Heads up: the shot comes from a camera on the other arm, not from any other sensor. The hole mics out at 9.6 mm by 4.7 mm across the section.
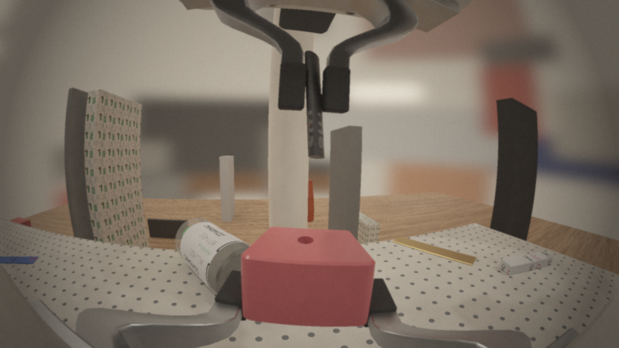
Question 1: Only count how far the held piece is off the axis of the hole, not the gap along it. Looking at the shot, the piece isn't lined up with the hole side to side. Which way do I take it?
Left
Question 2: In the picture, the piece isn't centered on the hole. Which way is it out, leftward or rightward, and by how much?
Rightward, 2.0 mm
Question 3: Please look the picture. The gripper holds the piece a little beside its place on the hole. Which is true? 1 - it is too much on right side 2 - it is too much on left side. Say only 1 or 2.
1
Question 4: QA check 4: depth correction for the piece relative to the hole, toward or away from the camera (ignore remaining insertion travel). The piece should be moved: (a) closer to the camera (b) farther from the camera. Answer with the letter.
a
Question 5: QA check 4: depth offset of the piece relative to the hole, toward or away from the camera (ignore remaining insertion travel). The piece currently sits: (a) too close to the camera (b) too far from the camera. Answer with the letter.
b
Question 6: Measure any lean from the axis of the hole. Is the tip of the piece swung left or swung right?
It's swung right.
